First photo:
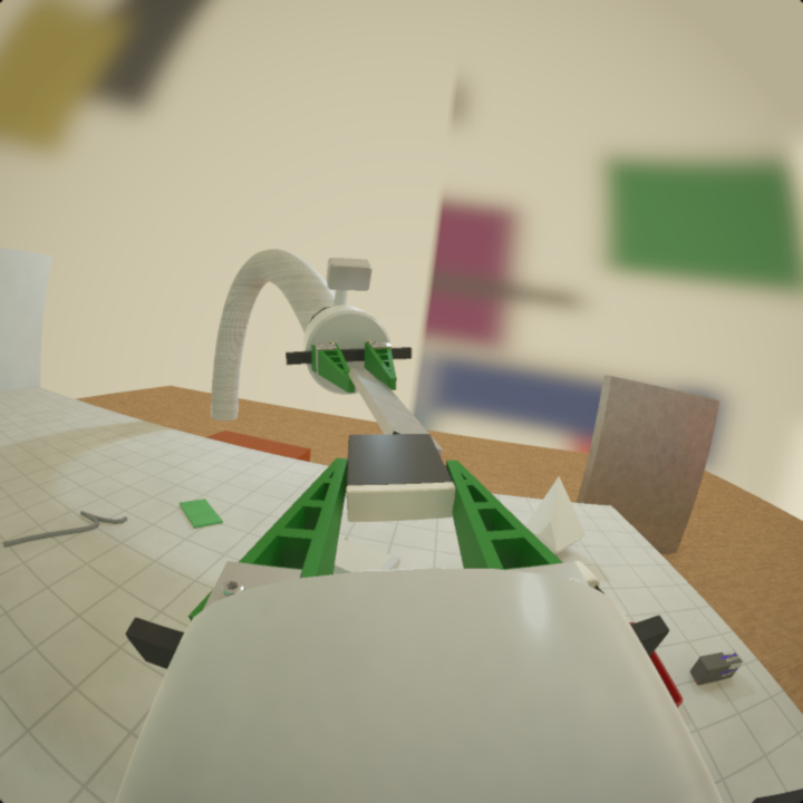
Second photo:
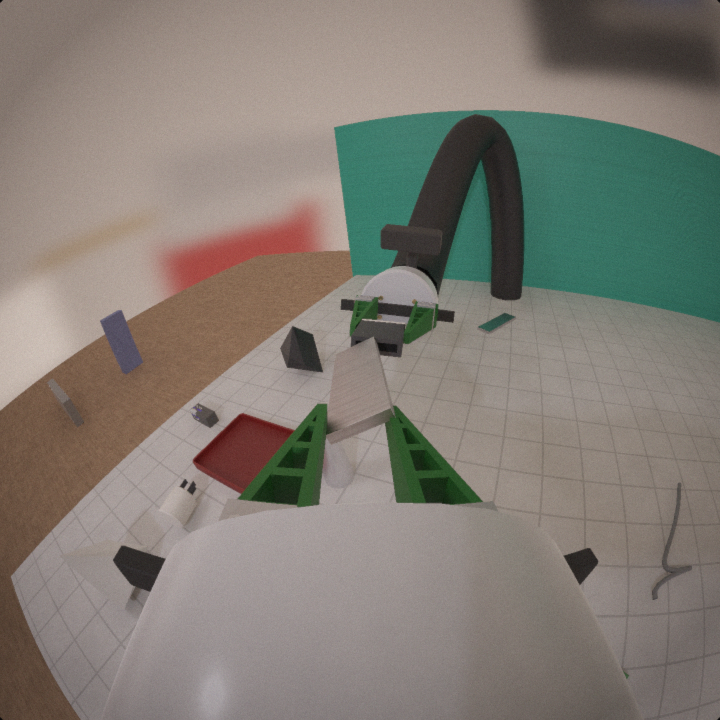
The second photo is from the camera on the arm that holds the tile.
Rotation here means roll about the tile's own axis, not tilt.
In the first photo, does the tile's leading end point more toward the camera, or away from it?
toward

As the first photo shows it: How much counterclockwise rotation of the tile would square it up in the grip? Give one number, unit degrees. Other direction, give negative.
28
